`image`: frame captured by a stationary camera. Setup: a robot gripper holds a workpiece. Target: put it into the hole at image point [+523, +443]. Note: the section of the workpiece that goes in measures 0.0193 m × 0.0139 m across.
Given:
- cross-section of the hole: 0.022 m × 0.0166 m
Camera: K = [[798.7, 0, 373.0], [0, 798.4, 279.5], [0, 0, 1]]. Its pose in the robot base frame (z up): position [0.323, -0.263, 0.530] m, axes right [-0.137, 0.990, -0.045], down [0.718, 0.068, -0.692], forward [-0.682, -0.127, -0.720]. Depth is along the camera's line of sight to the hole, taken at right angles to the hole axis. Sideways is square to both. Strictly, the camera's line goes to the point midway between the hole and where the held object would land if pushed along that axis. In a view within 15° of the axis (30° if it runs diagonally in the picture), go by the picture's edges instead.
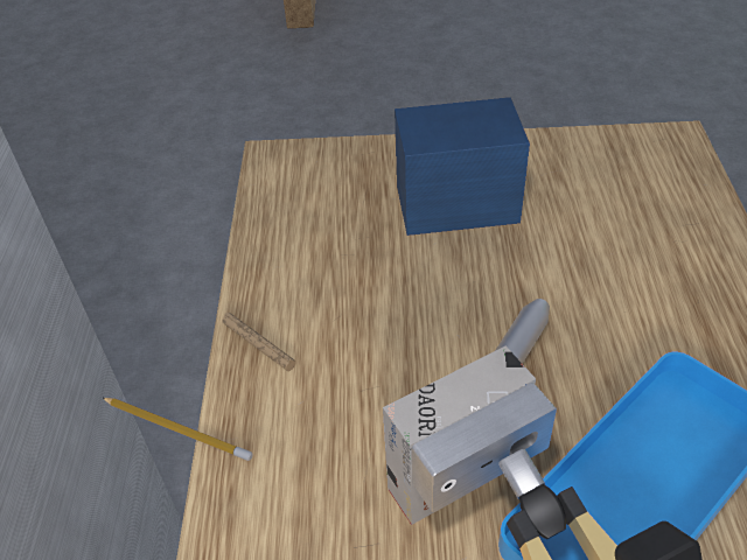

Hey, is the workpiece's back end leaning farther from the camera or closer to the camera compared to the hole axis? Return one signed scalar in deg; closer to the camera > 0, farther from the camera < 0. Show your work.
If it were straight, the workpiece would be seen about 68° from end-on
It's seen about 79° from end-on
Its back end leans 79 - 68 = 11° farther from the camera, so its tip points closer to the camera
So: -11
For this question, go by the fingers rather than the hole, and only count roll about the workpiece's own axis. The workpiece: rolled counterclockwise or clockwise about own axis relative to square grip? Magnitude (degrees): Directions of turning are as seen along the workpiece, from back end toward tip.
Counterclockwise, 15 deg
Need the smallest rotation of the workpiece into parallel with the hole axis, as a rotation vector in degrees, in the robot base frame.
[8, -11, 4]
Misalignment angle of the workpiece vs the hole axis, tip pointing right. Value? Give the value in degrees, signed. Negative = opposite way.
+9
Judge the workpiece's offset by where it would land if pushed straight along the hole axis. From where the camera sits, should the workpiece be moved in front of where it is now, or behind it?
behind
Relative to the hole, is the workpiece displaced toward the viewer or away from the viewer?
Toward the viewer
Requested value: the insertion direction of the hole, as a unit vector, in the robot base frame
[-0.79, -0.61, 0.00]
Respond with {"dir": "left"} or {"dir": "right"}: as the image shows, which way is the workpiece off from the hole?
{"dir": "left"}
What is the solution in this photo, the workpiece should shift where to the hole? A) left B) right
B
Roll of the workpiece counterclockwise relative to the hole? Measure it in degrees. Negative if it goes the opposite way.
+15
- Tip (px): (511, 456)
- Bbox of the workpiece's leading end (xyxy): [499, 448, 524, 464]
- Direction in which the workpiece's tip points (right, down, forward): [-0.43, -0.78, 0.45]
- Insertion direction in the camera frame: [-0.50, -0.61, 0.62]
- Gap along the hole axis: 4.2 mm
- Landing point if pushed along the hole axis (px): (507, 451)
